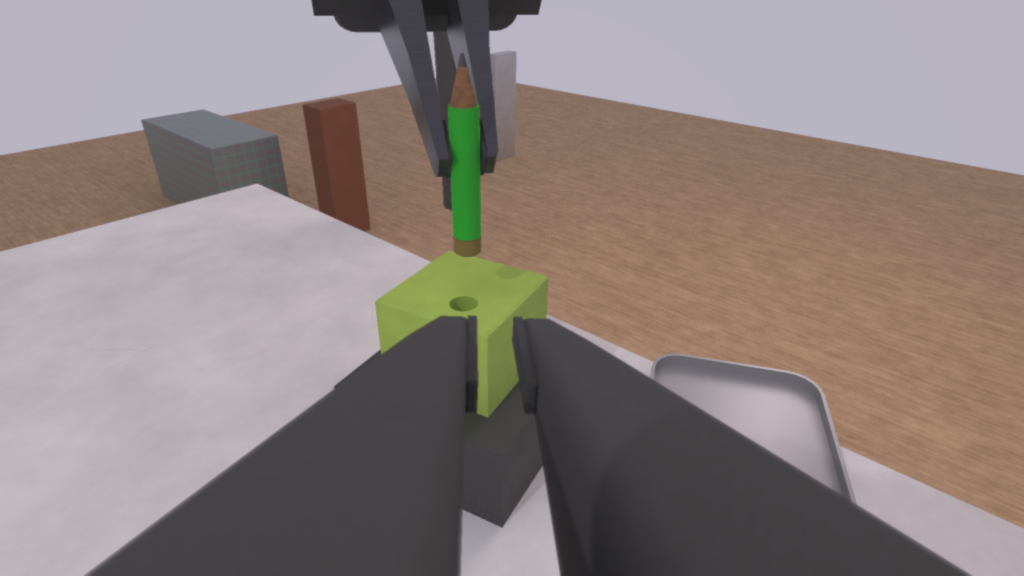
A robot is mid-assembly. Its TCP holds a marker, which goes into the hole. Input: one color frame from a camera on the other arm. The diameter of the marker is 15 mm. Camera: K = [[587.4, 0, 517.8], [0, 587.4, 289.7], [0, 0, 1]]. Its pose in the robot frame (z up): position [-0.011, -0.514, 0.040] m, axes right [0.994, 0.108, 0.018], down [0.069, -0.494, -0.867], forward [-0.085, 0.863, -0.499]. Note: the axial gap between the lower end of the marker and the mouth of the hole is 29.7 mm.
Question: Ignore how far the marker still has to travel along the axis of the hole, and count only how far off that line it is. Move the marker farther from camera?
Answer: No
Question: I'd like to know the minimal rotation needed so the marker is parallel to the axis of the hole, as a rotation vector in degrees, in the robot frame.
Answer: [0, 0, 0]
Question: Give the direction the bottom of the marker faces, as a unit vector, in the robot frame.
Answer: [0.00, 0.00, -1.00]
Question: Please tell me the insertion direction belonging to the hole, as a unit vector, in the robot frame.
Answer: [0.00, 0.00, -1.00]
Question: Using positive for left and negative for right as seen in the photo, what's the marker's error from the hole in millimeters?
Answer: -3.1 mm
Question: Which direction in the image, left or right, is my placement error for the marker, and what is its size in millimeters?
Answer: Right, 3.1 mm
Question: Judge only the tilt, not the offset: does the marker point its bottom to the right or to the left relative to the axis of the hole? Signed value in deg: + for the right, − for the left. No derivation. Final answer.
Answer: 0
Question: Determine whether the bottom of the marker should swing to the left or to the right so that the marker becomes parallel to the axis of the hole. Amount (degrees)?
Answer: 0°
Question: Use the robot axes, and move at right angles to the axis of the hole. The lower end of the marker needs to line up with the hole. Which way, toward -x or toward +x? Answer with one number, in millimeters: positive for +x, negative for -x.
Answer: -2.1
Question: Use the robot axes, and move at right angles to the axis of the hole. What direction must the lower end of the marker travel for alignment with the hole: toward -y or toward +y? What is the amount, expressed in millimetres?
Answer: -y, 5.6 mm
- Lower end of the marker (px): [467, 251]
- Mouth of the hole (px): [463, 303]
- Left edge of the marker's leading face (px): [455, 251]
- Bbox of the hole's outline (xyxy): [448, 296, 478, 311]
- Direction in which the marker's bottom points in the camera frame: [-0.02, 0.87, 0.50]
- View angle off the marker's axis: 64°
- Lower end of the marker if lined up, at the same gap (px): [461, 255]
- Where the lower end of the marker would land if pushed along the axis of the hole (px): [469, 298]
